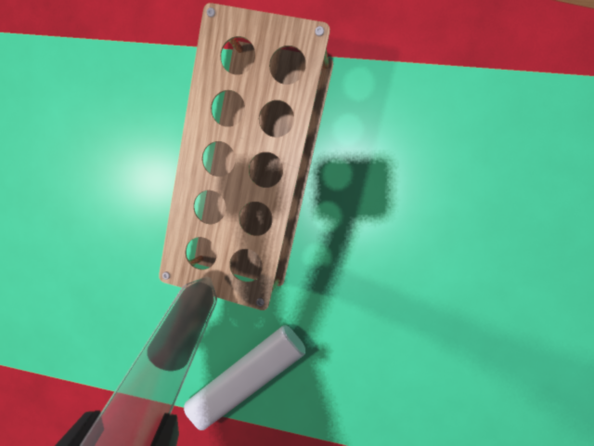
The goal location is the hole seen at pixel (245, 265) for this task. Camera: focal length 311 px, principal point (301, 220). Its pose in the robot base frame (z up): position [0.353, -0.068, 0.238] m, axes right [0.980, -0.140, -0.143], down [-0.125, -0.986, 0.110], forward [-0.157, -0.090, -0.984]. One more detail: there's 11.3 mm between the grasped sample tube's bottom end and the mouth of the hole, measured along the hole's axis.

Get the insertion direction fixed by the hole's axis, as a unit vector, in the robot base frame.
[0.00, 0.00, -1.00]

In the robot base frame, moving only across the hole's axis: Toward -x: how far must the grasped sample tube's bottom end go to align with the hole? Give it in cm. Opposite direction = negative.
-2.2

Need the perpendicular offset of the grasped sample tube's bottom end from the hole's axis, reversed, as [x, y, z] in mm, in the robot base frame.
[21.7, 4.0, 0.0]

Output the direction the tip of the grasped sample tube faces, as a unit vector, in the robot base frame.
[-0.11, 0.26, -0.96]

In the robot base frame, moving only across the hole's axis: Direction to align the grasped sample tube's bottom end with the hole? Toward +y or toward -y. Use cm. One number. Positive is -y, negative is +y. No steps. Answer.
-0.4

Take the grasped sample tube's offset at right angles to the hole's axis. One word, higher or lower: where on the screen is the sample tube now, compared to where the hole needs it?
lower

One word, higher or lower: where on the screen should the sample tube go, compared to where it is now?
higher

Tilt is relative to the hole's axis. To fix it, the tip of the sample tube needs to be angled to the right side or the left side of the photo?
It needs to be angled to the right side.

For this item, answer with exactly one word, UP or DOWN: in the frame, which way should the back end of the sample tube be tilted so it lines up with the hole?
UP

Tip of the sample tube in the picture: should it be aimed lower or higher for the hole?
lower

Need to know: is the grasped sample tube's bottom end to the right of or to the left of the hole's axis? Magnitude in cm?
left, 2.1 cm
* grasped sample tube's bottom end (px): (207, 280)
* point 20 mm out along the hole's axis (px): (234, 274)
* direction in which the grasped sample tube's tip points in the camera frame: [-0.01, -0.34, 0.94]
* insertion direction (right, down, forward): [0.14, -0.11, 0.98]
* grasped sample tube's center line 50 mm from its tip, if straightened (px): (159, 312)
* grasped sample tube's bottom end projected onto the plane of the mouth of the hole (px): (215, 275)
